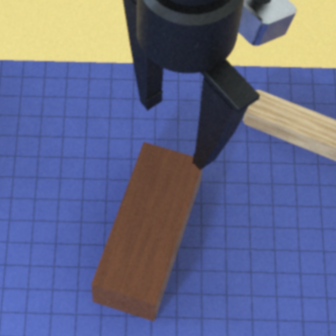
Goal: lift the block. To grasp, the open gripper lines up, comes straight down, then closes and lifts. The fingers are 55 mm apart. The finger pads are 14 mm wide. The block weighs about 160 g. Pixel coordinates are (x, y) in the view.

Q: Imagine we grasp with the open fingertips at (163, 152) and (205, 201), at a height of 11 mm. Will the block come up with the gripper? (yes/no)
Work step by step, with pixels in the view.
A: Way in: clear.
The fingers overlap it by 30 mm from their tips.
They meet a corner or a slope.
That's too steep for friction to hold.
Answer: no
